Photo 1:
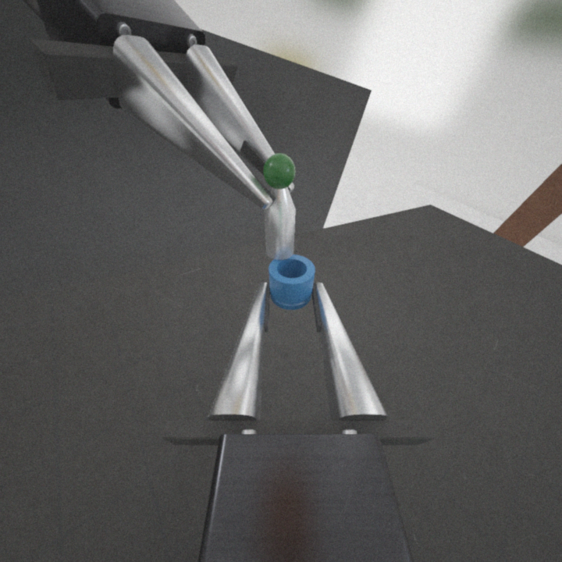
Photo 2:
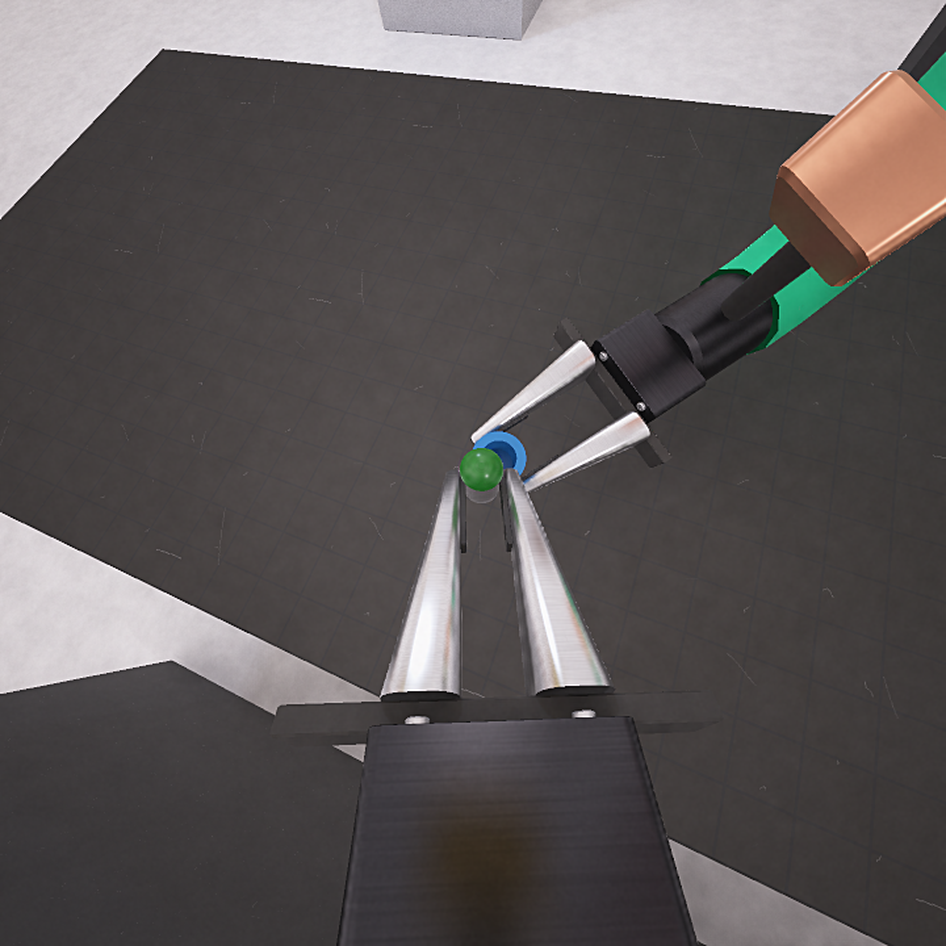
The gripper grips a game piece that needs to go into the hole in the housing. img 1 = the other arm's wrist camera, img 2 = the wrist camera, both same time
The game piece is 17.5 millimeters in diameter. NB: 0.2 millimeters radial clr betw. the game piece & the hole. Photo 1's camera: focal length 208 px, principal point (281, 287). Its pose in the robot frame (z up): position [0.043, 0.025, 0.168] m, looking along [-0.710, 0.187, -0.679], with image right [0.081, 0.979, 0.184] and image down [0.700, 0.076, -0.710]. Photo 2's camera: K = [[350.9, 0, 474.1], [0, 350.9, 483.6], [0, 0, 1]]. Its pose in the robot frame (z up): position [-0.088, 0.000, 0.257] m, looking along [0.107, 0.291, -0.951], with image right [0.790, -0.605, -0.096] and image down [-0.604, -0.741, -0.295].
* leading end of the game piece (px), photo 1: (280, 252)
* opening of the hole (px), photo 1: (291, 268)
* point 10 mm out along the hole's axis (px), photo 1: (292, 254)
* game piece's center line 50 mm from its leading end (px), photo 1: (279, 163)
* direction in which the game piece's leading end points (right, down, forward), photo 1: [0.00, 0.74, 0.67]
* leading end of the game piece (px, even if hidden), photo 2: (481, 485)
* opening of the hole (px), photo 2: (498, 457)
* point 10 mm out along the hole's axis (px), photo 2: (500, 453)
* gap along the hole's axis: 0.5 mm
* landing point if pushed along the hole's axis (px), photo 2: (481, 485)
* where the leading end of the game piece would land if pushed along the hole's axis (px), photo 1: (280, 253)
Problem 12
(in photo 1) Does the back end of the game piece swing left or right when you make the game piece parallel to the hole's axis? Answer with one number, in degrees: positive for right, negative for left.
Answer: 0
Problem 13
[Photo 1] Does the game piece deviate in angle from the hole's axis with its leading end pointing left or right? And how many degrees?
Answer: 0°
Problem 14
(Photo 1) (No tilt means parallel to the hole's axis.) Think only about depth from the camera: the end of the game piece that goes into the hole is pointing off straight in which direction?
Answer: Toward the camera
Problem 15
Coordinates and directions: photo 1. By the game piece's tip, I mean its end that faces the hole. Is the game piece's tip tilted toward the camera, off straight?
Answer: Yes.
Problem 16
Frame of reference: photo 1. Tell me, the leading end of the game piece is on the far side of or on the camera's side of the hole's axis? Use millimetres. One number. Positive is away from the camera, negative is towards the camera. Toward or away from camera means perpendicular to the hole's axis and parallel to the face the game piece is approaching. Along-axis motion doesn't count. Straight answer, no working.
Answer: 14.9
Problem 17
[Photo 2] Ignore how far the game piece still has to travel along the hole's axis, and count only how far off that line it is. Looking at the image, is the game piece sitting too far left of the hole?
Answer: Yes
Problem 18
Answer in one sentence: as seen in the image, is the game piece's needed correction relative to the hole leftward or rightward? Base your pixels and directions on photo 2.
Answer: Its needed correction is rightward.
